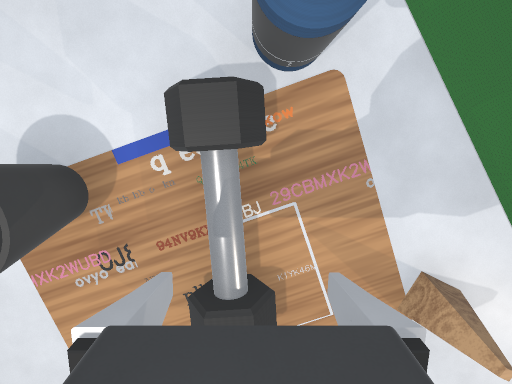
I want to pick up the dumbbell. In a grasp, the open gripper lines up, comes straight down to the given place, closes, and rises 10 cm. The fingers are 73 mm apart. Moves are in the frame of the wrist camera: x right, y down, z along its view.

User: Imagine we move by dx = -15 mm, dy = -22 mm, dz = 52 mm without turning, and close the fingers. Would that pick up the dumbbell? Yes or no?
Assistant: No
